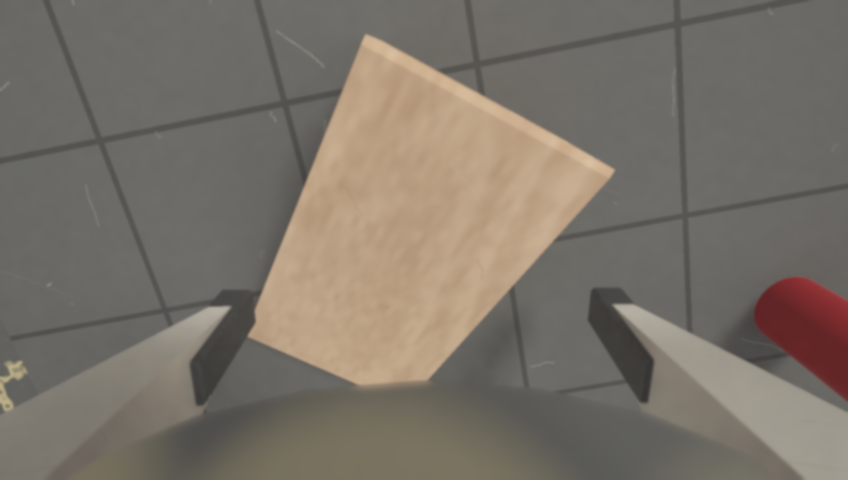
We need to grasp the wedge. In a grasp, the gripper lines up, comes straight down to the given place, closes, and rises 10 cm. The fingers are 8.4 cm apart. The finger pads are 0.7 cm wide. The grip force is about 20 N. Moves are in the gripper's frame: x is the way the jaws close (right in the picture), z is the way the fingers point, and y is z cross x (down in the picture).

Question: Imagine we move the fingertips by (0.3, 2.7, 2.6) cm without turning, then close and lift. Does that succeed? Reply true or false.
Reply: false

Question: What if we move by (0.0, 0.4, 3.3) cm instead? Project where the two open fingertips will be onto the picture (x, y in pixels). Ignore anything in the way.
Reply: (286, 271) and (556, 269)

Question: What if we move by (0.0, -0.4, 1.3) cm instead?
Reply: (267, 272) and (575, 271)

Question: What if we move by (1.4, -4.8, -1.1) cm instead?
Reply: (282, 118) and (691, 116)

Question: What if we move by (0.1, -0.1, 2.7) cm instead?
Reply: (282, 263) and (564, 261)

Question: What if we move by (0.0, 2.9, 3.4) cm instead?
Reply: (294, 341) and (549, 339)

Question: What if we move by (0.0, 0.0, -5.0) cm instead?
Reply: (166, 439) and (677, 436)
